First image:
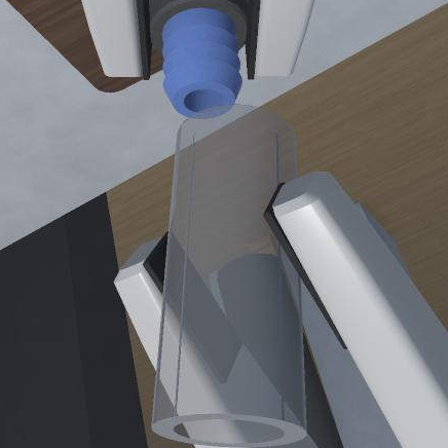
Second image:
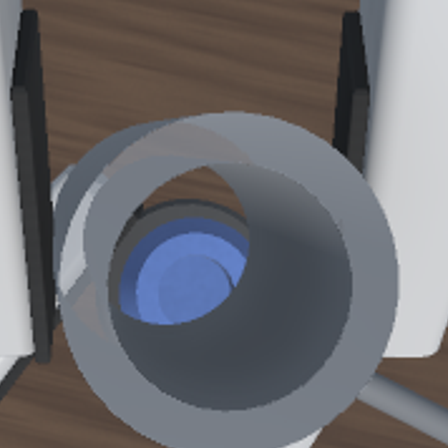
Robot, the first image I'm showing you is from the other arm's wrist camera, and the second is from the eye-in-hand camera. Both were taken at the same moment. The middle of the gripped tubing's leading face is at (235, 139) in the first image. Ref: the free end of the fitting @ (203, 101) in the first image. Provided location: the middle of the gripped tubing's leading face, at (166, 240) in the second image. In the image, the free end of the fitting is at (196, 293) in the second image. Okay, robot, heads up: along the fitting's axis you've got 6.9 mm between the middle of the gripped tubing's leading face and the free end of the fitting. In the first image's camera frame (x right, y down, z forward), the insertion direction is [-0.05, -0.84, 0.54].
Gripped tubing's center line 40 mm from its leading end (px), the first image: (229, 388)
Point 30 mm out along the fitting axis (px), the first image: (213, 268)
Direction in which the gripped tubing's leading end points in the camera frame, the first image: [0.04, -0.82, 0.57]
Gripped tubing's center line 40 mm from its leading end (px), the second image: (220, 281)
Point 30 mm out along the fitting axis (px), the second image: (216, 294)
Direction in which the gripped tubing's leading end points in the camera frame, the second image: [-0.10, -0.23, 0.97]
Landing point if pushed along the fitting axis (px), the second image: (163, 243)
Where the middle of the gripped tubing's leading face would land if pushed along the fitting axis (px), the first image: (232, 106)
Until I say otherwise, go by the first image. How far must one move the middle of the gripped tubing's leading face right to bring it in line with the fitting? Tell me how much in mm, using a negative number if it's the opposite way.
-4.8
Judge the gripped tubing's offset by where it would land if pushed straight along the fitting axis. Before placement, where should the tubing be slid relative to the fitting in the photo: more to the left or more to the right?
It should be slid more to the left.
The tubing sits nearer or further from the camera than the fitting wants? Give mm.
Further, 2.1 mm.
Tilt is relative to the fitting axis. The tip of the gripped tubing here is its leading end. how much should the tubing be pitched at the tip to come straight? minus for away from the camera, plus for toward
+2.7°
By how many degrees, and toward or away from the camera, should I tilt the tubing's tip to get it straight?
2.7 degrees, toward the camera.
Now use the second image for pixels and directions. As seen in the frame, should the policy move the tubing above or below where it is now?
Below
